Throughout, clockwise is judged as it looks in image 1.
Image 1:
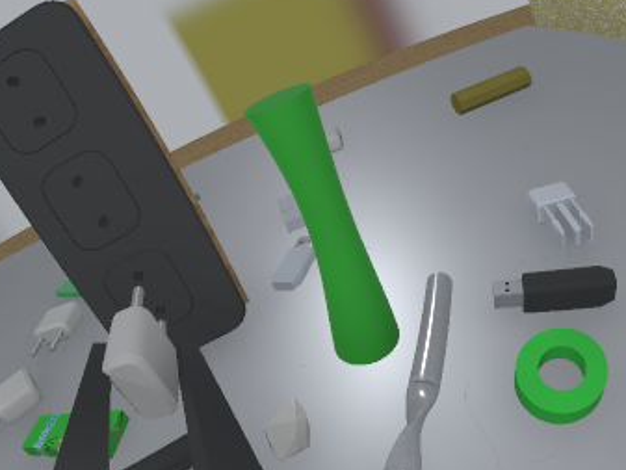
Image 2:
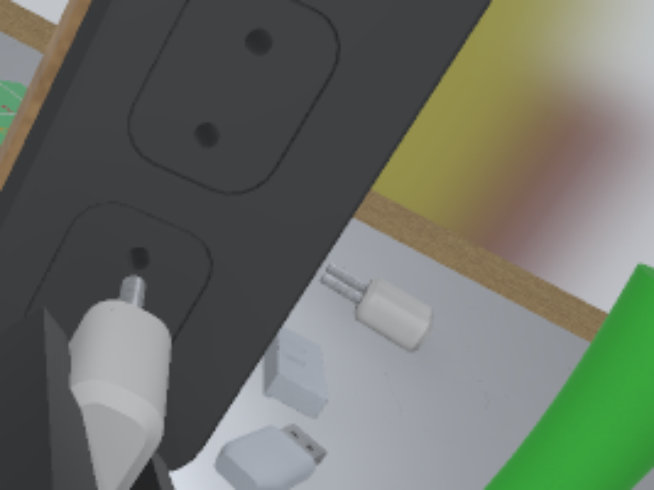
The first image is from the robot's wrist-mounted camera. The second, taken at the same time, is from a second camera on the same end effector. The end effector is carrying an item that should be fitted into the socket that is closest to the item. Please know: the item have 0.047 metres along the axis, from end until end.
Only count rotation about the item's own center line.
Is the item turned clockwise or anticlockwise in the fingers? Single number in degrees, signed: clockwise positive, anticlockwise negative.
-32
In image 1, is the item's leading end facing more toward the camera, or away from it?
away
